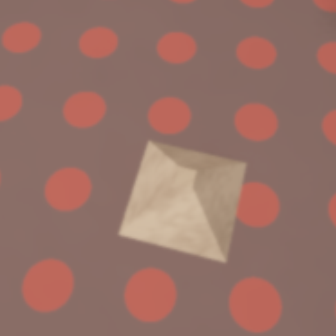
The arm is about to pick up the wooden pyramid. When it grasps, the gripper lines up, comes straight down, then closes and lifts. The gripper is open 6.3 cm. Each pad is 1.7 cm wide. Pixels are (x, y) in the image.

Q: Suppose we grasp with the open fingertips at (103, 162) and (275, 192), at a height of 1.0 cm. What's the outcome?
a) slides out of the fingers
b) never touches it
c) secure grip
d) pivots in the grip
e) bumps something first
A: a
